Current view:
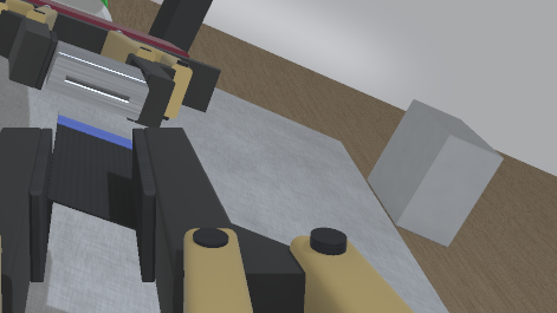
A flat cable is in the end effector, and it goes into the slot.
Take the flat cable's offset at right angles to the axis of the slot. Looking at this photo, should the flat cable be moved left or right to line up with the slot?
It should be moved right.
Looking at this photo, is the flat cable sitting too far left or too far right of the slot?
It's sitting too far left.
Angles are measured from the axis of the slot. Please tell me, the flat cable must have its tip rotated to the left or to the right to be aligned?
To the left.
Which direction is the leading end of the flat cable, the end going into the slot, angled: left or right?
right
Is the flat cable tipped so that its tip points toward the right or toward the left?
Its tip points toward the right.
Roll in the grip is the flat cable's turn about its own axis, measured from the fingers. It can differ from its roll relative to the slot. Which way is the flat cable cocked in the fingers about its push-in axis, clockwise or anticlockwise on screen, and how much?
clockwise, 20°
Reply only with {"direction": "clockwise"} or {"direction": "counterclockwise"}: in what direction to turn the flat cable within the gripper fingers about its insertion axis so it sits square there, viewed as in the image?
{"direction": "counterclockwise"}
